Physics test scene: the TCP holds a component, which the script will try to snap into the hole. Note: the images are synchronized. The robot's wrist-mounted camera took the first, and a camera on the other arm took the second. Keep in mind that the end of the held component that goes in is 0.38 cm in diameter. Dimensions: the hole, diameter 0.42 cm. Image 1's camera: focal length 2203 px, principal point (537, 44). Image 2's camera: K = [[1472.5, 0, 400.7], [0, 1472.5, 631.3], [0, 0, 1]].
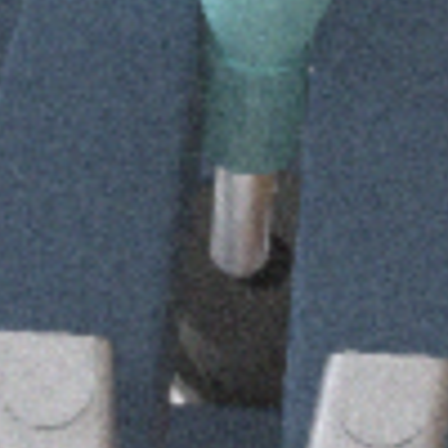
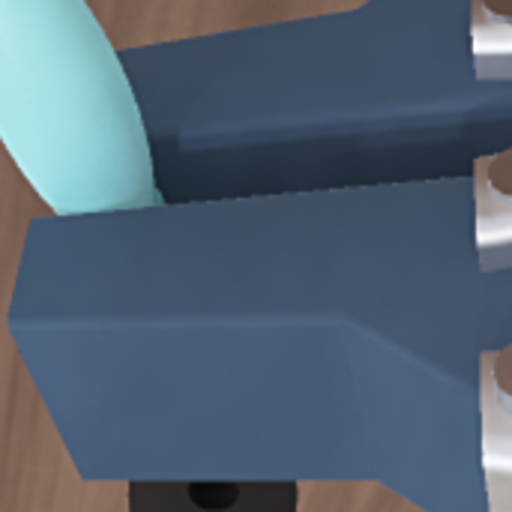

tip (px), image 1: (238, 257)
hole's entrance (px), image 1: (264, 261)
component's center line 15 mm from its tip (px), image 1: (252, 117)
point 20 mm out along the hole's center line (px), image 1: (262, 182)
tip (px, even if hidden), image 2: (233, 452)
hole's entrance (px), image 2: (213, 490)
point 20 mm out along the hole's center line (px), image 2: (219, 310)
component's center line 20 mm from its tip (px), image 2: (133, 249)
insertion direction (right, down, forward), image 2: [-0.13, 0.55, 0.82]
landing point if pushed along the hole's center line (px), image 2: (230, 507)
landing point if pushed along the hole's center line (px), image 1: (239, 280)

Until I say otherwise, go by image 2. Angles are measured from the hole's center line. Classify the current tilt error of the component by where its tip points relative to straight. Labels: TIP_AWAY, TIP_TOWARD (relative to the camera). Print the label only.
TIP_TOWARD

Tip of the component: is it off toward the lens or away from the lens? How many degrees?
Toward the lens, 3°

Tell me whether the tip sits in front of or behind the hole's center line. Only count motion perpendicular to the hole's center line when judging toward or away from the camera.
in front

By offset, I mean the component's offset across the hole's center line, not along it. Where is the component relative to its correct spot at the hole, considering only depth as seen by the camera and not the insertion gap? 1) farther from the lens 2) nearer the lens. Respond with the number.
2

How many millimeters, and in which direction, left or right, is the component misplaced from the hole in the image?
1.4 mm, right

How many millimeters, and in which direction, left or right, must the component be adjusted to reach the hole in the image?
1.4 mm, left

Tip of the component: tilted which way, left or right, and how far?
21° to the right
